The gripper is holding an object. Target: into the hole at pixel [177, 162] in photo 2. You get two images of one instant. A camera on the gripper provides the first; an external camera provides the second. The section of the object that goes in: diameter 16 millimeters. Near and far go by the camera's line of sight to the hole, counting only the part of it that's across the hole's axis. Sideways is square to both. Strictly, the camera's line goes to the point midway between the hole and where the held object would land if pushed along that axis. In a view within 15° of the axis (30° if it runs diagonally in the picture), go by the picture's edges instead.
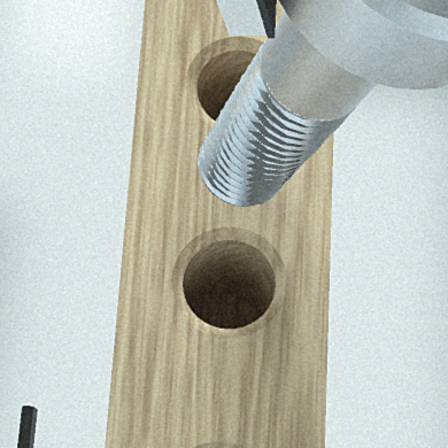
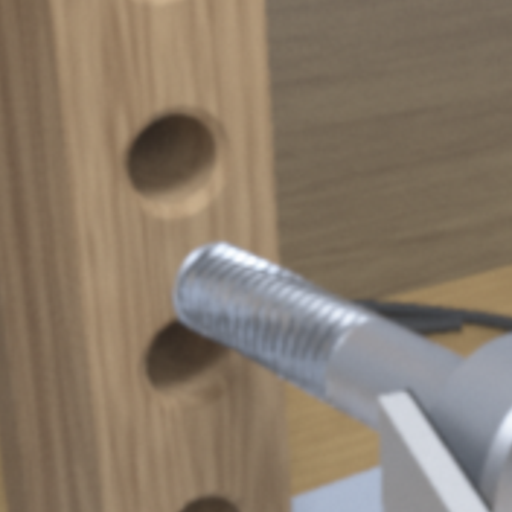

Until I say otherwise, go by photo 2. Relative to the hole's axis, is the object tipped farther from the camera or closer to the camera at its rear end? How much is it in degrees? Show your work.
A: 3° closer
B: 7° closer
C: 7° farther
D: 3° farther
Tip at (209, 284)
50 mm back along its center line: (398, 383)
If it were straight, that would be at (346, 405)
The difference has a component of 30.2 px farther from the camera
At about 5.16 px/mm, that's 30.2 / 5.16 = 5.9 mm
Its rear end leans asin(5.9 / 50) = 7° that way, so its tip points closer to the camera
Answer: C

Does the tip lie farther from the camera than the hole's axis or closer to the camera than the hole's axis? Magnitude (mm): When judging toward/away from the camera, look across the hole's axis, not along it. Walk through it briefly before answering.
Photo 2: tip at (209, 284), hole at (177, 162)
Photo 1: tip at (241, 165), hole at (241, 85)
Let g be the gap along the axis, d the offset away from photo 2's camera, and s the offset downward in photo 2
s ≈ 12.6 mm
In photo 2 it looks 17.2 mm out along the axis: 0.48 g + 0.88 d - 0.04 s = 17.2
In photo 1 it looks -14.0 mm out along the axis: 0.41 g - 0.65 d - 0.64 s = -14.0
Solving: g = 9.3 mm, d = 15.0 mm
Answer: 15.0 mm farther

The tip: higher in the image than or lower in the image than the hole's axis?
Lower

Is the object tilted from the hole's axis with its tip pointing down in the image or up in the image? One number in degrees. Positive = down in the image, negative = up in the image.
8
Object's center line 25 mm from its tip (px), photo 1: (280, 114)
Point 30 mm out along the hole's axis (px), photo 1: (251, 10)
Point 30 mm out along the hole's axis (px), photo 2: (250, 218)
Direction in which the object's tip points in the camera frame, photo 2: [-0.70, -0.25, 0.68]
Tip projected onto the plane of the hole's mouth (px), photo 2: (188, 265)
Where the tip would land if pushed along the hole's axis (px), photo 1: (238, 182)

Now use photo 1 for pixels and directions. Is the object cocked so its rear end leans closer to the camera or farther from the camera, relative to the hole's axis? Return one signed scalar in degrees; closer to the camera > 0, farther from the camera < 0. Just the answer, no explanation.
-1

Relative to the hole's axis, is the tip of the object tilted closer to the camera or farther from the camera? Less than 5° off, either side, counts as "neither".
neither
